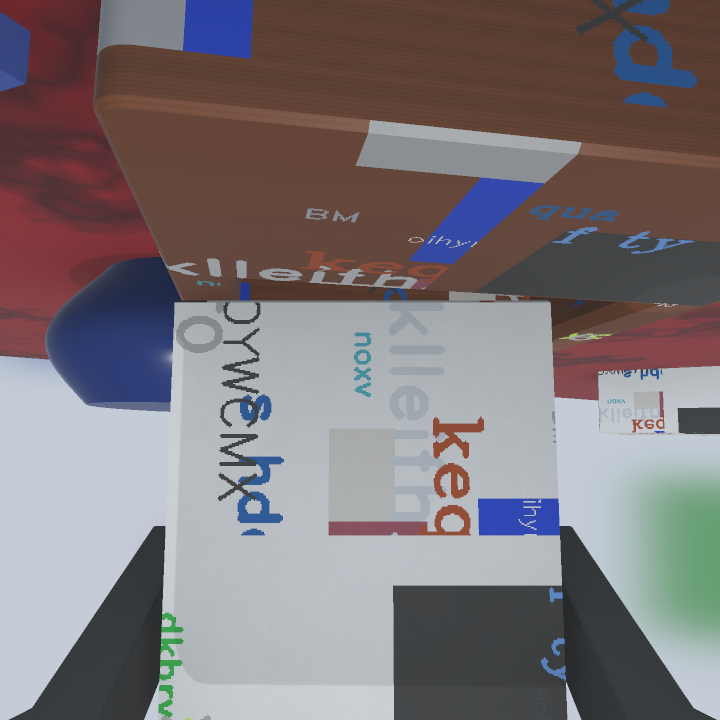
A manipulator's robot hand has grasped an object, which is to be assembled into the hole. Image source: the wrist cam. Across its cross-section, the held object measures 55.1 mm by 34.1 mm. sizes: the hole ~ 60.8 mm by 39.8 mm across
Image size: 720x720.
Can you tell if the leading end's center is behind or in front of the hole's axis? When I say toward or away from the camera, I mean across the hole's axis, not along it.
in front
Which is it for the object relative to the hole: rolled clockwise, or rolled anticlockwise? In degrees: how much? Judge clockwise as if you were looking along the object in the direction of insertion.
anticlockwise, 10 degrees
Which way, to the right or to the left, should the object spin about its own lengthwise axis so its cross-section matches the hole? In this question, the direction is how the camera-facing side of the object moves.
right
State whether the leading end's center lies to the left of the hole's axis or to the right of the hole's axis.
left
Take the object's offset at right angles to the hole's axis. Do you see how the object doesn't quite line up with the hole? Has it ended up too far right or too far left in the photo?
It's ended up too far left.
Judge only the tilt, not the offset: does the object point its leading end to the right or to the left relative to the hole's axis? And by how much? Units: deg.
left, 1 degree
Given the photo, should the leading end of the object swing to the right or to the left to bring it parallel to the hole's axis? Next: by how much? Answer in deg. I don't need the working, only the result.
right, 1 degree
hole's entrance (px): (413, 320)
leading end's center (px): (362, 322)
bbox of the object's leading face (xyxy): [174, 299, 550, 338]
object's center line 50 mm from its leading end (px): (362, 625)
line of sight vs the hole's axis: 79 degrees
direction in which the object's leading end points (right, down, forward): [0.00, -0.99, 0.14]
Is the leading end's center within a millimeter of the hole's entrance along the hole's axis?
yes
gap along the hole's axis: 0.8 mm
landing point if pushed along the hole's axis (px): (362, 317)
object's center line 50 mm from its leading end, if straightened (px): (356, 624)
